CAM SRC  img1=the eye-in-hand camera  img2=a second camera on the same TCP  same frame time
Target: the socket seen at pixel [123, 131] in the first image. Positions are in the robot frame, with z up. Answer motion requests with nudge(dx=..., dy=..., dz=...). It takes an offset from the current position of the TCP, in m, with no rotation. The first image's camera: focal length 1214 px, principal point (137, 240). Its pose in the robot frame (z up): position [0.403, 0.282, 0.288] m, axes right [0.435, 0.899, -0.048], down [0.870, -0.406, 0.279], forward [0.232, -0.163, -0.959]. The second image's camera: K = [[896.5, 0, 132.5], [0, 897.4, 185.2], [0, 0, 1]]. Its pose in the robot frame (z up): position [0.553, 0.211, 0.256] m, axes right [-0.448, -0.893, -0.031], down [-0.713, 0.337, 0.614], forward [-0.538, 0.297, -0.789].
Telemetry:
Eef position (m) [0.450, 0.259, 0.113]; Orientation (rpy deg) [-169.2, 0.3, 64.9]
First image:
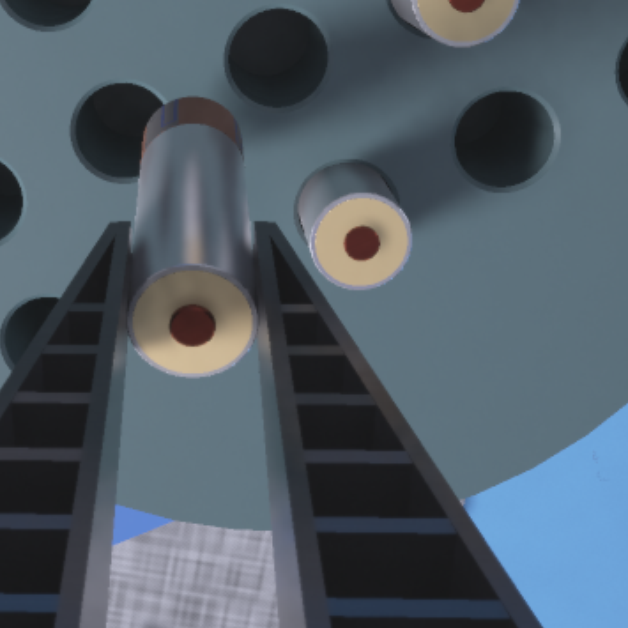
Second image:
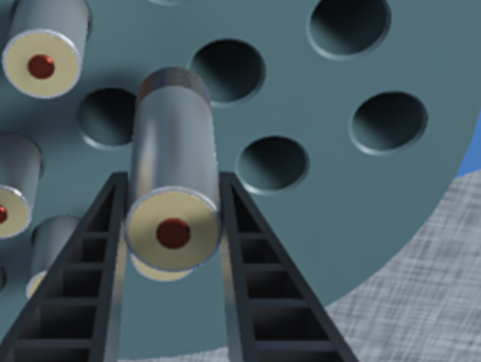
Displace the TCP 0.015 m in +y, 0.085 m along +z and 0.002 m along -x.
nudge(dx=-0.002, dy=0.015, dz=0.085)
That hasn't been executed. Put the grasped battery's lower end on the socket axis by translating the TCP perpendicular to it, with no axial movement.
nudge(dx=-0.005, dy=-0.012, dz=0.000)
